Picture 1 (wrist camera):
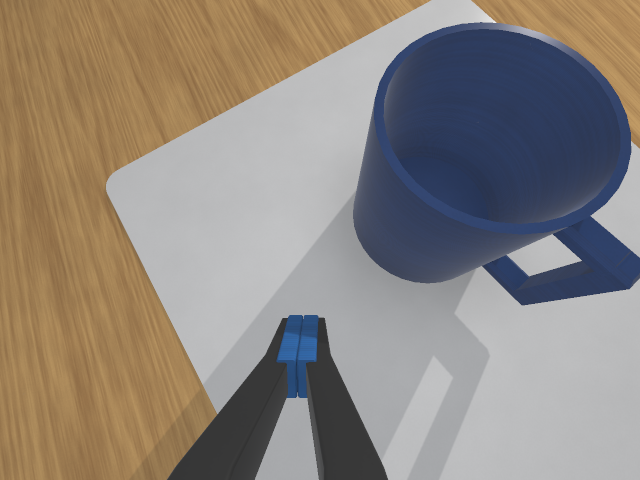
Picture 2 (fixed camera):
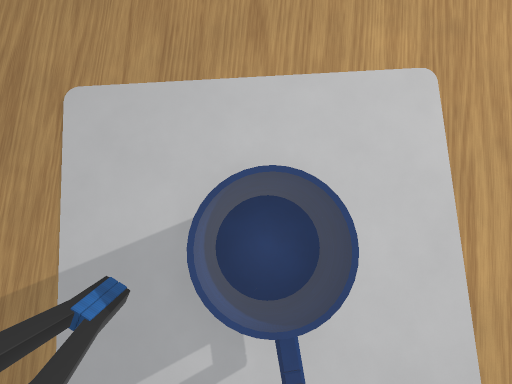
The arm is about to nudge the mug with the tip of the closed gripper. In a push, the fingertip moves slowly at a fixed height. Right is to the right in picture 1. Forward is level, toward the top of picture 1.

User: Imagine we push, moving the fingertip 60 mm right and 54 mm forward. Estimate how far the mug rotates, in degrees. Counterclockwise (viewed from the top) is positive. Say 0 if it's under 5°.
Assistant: 0

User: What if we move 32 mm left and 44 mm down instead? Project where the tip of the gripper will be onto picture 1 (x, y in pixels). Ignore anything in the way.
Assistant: (253, 331)

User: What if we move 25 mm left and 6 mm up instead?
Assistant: (242, 330)

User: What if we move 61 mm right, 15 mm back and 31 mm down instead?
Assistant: (428, 361)

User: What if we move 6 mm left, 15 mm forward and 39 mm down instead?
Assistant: (298, 304)

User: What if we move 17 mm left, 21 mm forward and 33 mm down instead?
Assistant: (278, 291)
